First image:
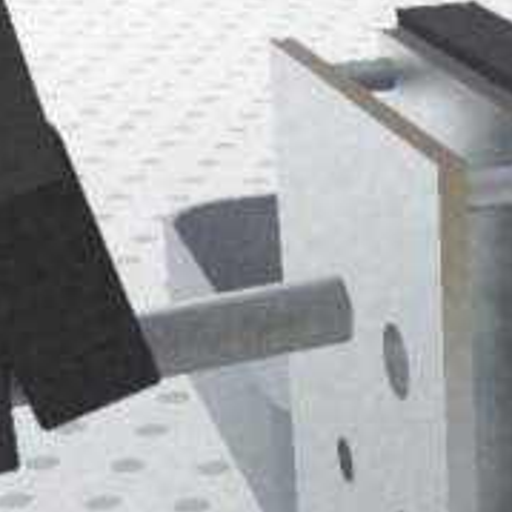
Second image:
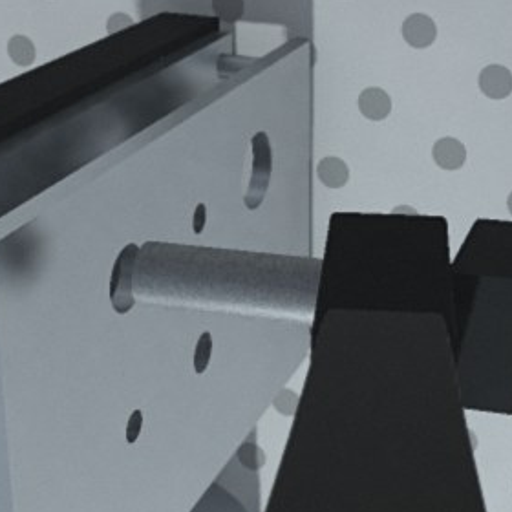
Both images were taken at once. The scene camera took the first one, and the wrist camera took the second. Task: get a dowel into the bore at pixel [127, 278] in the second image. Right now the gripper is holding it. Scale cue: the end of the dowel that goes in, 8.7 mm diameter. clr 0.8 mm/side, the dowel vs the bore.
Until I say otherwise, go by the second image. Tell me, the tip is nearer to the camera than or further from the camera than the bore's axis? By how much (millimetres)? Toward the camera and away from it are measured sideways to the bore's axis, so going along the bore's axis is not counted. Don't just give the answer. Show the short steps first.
The second image: tip at (146, 273), bore at (127, 278)
The first image: tip at (341, 307), bore at (396, 361)
Let g be the gap along the axis, d the offset away from the second image's camera, and s the offset downward in the second image
s ≈ -1.1 mm
In the second image it looks 2.3 mm out along the axis: 0.9 g + 0.44 d = 2.3
In the first image it looks -7.8 mm across the axis (down is positive): 0.63 d - 0.77 s = -7.8
Solving: g = 9.3 mm, d = -13.7 mm
So: Nearer, 13.7 mm
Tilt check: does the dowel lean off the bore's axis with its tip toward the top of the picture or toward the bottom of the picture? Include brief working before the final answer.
Tip at (146, 273)
30 mm back along its center line: (363, 297)
If it were straight, that would be at (362, 307)
The difference has a component of 9.7 px toward the top of the picture
At about 8.0 px/mm, that's 9.7 / 8.0 = 1.2 mm
Its tail end leans asin(1.2 / 30) = 2° that way, so its tip points toward the bottom of the picture
So: Down
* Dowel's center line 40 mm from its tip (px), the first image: (15, 369)
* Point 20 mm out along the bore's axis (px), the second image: (255, 298)
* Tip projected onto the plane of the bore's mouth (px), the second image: (83, 263)
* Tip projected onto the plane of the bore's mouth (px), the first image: (411, 296)
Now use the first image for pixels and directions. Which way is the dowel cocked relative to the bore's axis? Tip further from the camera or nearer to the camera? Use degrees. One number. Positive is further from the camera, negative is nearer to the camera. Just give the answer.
1
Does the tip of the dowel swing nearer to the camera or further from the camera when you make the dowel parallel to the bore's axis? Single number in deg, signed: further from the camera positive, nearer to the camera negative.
-1
